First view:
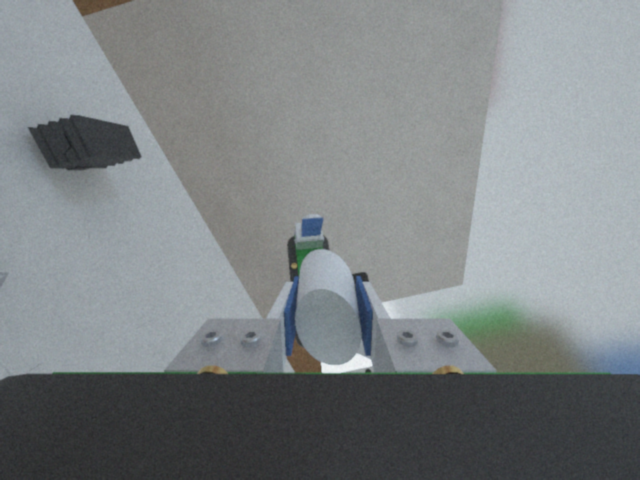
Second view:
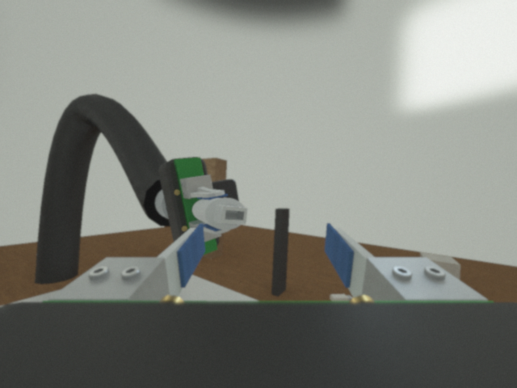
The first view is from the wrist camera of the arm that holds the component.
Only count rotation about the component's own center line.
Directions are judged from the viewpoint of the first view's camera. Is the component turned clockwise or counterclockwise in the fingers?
counterclockwise
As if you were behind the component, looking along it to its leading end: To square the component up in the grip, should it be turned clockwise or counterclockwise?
clockwise
